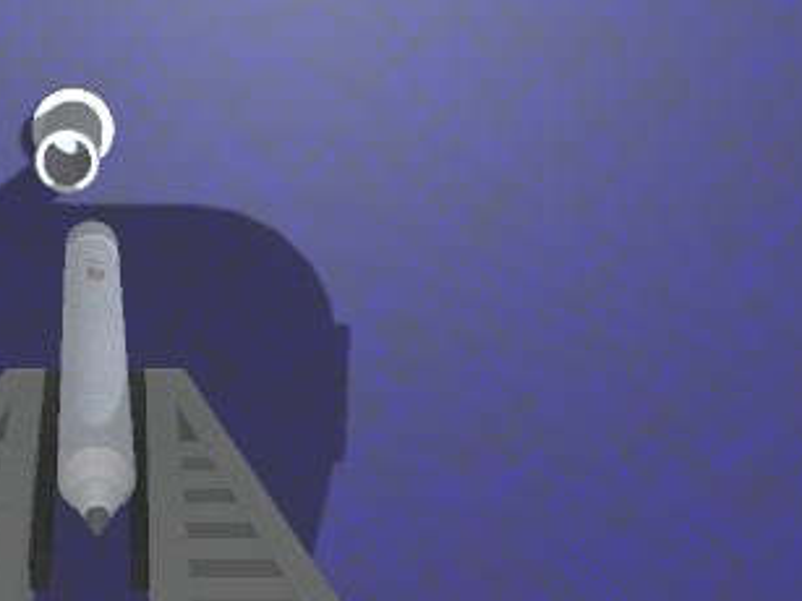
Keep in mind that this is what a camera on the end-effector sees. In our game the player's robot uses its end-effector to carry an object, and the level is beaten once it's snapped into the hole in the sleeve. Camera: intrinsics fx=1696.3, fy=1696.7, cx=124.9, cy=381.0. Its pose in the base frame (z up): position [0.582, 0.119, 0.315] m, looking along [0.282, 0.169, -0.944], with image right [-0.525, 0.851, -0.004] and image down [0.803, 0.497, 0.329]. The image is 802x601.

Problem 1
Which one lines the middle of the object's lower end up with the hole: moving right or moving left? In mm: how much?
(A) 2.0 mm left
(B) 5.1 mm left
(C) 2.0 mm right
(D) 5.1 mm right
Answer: B

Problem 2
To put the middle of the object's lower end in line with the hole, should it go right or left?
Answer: Left

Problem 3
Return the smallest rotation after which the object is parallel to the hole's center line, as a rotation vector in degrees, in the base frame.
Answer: [1, 1, 0]

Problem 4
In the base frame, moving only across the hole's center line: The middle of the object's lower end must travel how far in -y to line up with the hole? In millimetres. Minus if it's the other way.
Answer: 5.9

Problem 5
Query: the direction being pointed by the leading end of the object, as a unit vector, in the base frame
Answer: [0.02, -0.02, -1.00]

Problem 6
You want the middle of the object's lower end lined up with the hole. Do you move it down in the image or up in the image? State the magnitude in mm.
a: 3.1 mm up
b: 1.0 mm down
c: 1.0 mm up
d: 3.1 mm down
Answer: a

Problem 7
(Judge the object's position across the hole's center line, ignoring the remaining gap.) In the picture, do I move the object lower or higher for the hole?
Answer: Move it higher in the picture.

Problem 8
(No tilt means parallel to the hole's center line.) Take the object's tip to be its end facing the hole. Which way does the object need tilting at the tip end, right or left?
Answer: Right

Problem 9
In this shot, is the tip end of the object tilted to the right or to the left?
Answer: It's tilted to the left.

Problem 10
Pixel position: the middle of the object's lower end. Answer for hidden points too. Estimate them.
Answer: (91, 244)

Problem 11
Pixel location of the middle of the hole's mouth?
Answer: (67, 161)

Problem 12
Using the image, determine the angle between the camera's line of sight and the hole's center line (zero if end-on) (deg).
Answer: 12 deg

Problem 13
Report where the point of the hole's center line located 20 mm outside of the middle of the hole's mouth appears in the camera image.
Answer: (62, 187)

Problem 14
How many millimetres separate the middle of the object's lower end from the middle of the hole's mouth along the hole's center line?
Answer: Can't tell exactly when looking along the axis: roughly 30 to 60 mm. A look from the side would settle it.

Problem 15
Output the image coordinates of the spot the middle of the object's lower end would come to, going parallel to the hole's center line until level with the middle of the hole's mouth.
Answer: (97, 179)

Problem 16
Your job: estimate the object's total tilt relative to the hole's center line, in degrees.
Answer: 2 deg
